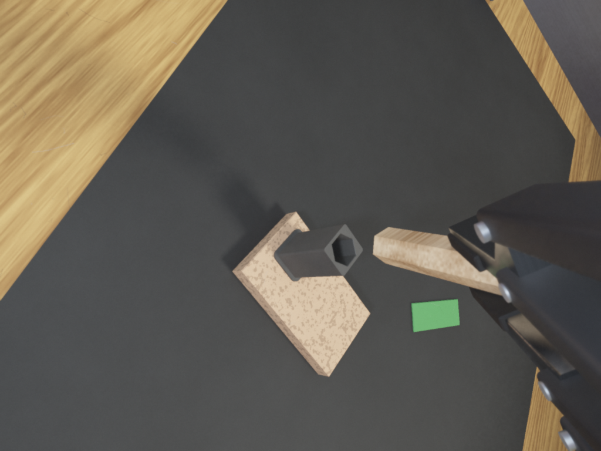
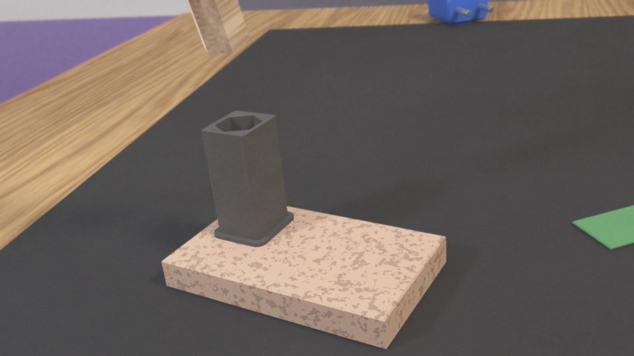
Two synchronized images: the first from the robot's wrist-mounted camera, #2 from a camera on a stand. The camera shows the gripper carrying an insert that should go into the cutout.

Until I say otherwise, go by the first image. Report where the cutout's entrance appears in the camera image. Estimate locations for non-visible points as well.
[344, 249]
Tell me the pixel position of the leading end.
[386, 245]
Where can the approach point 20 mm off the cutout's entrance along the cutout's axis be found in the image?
[375, 246]
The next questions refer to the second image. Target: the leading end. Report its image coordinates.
[226, 41]
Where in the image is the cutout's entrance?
[238, 122]
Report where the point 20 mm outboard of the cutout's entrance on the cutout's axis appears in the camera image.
[229, 63]
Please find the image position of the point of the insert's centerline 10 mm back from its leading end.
[216, 13]
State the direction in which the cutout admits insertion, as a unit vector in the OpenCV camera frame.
[0.09, 0.90, 0.43]
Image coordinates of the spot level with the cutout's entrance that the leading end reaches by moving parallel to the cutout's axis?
[238, 122]
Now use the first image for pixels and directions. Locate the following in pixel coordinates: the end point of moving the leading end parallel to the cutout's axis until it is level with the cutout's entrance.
[344, 250]
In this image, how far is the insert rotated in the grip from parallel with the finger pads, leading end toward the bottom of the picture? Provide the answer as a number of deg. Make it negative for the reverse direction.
-5
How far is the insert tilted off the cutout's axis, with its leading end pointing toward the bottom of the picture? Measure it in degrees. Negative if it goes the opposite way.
-11
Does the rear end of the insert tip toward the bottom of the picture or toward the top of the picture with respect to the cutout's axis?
down
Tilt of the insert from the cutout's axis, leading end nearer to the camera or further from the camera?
further
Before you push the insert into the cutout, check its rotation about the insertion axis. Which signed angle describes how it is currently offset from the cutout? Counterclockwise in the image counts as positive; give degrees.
-12°
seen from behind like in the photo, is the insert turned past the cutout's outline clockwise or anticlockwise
clockwise
